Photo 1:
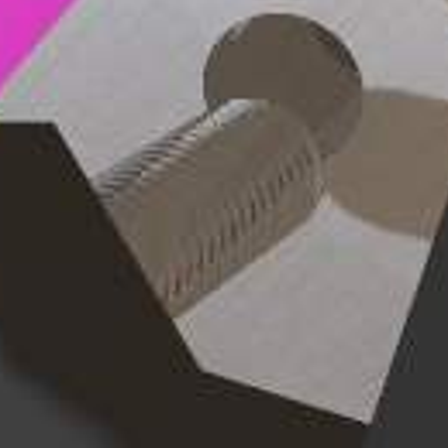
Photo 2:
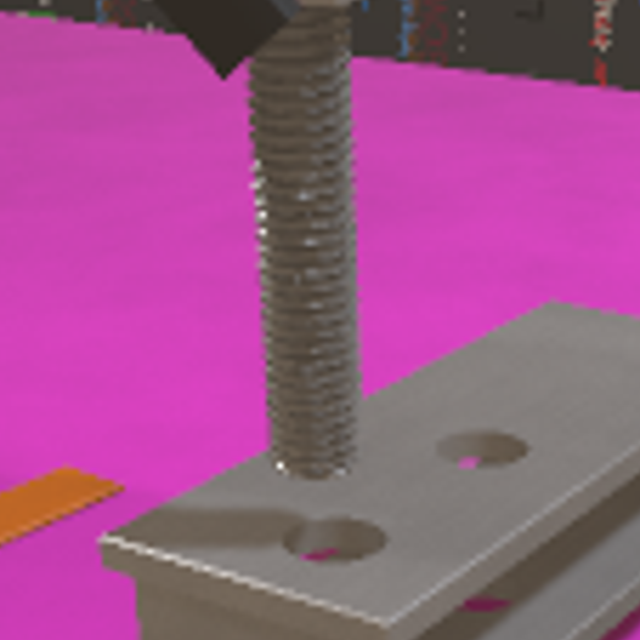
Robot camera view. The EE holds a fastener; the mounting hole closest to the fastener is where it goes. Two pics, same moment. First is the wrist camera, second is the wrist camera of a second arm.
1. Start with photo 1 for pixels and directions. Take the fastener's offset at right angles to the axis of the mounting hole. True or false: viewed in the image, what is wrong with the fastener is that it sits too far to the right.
True
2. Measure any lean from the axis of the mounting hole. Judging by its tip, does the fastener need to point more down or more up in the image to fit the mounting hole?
up
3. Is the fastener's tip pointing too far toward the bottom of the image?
Yes
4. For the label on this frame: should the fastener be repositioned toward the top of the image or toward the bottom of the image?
Top
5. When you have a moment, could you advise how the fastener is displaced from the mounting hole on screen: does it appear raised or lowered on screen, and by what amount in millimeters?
Lowered, 3 mm
